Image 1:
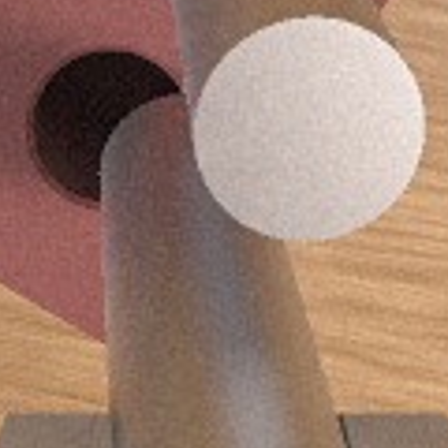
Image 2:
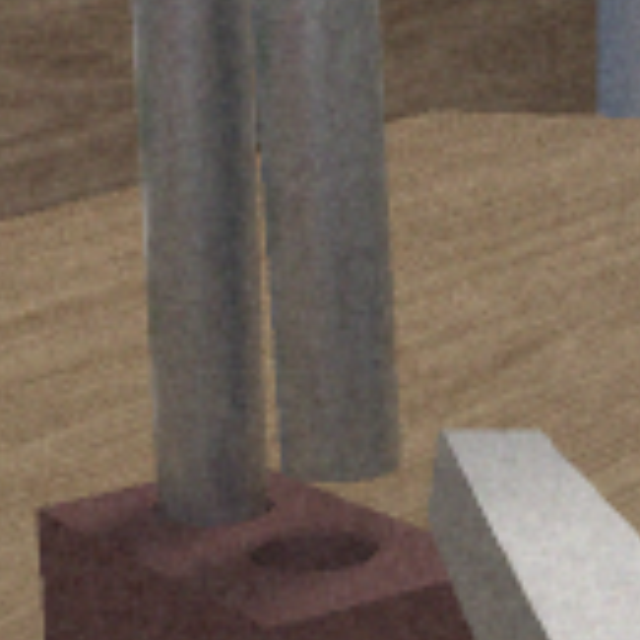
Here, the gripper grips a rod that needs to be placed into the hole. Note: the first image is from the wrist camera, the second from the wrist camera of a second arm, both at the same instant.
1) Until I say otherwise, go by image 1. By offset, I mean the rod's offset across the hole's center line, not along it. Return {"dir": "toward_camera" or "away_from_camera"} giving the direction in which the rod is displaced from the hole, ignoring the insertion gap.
{"dir": "away_from_camera"}
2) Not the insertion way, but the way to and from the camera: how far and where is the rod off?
2 mm too far from the camera
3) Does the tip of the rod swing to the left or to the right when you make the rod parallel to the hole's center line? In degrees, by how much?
0°
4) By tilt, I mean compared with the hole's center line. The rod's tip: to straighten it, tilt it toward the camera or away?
Toward, by 2°.
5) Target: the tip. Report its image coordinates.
(180, 174)
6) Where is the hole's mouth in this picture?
(111, 129)
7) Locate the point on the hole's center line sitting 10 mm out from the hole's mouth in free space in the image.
(112, 161)
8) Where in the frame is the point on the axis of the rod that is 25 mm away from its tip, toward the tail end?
(194, 261)
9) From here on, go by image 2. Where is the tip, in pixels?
(341, 466)
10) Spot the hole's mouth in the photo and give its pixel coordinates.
(310, 549)
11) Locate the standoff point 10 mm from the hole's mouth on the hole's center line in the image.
(308, 466)
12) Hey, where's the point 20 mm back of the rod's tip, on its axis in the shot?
(331, 296)
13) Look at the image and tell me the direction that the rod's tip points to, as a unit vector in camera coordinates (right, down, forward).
[0.11, 0.96, 0.27]
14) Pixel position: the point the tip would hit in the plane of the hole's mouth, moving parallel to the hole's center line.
(342, 535)
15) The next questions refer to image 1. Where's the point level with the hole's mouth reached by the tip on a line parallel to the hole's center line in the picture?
(176, 146)
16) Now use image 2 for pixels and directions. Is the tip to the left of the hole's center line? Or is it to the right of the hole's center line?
Right
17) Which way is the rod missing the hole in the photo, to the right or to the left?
It's missing it to the right.
